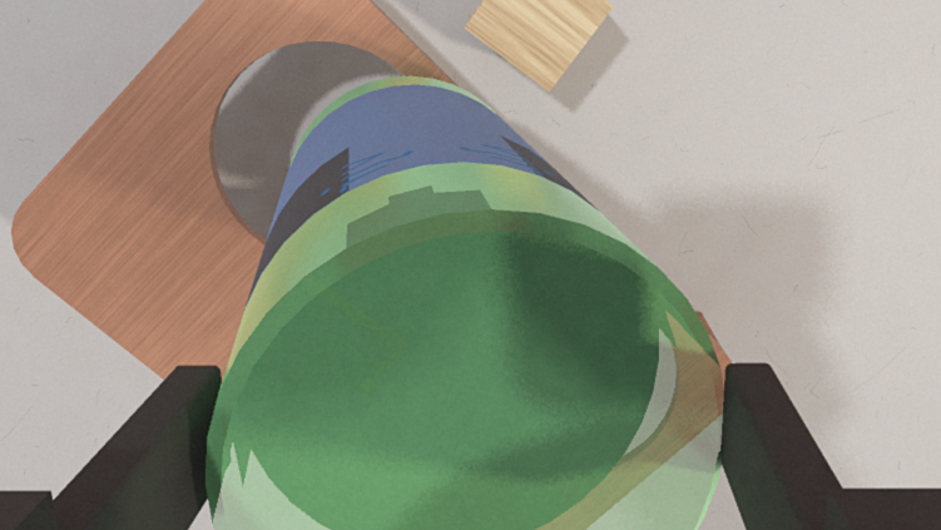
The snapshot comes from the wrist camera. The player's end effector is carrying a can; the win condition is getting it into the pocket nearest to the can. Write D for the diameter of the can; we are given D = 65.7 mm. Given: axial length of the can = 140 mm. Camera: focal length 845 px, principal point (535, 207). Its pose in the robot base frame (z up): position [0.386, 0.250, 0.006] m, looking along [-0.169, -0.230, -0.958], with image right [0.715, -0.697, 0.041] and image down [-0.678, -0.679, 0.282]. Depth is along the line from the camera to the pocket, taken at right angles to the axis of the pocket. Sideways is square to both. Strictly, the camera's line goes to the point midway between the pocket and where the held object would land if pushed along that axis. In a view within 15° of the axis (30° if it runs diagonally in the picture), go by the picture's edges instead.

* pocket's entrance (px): (326, 157)
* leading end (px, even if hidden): (409, 193)
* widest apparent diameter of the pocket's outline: 236 px
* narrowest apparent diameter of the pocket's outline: 219 px
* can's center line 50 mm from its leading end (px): (424, 247)
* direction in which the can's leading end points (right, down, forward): [-0.21, -0.26, 0.94]
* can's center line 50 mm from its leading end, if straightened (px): (386, 252)
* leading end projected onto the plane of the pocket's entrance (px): (416, 175)
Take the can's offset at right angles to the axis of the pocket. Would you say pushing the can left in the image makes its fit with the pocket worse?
No
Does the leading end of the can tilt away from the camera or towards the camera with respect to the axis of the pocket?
away
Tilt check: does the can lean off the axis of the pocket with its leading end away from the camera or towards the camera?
away
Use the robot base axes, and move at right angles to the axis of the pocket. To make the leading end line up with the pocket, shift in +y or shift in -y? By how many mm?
+y, 23 mm
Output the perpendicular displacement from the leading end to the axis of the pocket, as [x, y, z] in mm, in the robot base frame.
[-15.1, 22.7, 0.0]
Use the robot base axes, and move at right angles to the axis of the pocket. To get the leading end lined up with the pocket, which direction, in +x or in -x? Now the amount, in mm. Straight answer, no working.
-x, 15 mm
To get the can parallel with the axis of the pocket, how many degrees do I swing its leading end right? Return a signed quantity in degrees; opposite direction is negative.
7
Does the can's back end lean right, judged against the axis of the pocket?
yes
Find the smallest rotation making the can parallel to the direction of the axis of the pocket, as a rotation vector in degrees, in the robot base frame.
[-6, -8, 0]
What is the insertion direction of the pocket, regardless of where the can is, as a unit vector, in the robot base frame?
[0.00, 0.00, -1.00]
